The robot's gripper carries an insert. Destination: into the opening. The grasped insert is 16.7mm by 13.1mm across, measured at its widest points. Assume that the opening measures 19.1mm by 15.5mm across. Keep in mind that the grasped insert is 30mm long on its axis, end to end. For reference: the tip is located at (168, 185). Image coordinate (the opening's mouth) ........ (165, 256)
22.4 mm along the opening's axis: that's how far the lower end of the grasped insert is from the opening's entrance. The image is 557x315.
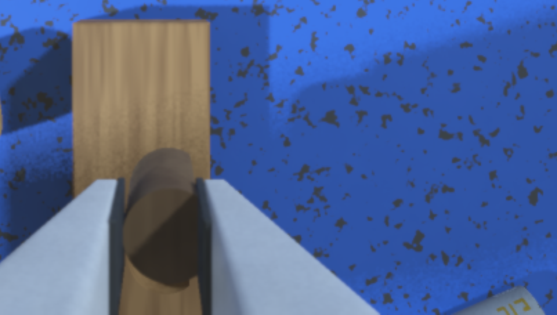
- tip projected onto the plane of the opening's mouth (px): (167, 159)
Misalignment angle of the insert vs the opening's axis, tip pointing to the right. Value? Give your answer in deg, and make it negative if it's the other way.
-0.1
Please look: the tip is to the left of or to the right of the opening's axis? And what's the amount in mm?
right, 1.0 mm
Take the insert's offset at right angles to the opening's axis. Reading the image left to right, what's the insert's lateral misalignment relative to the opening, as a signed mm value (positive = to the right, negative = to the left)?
+1.0 mm
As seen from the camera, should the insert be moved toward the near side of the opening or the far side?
far
